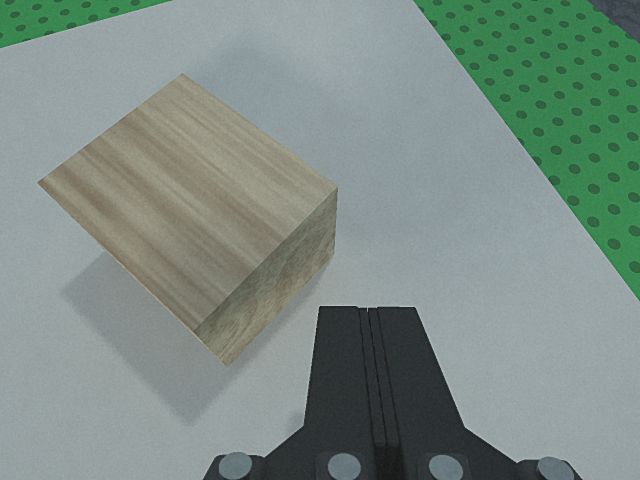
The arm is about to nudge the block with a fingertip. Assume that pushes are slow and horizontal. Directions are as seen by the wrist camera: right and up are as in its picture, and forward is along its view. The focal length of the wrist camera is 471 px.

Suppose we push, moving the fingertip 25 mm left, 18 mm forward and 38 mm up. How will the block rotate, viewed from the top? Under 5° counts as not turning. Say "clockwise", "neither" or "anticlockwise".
anticlockwise

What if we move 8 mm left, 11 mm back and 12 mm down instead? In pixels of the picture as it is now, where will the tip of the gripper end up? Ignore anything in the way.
[335, 407]
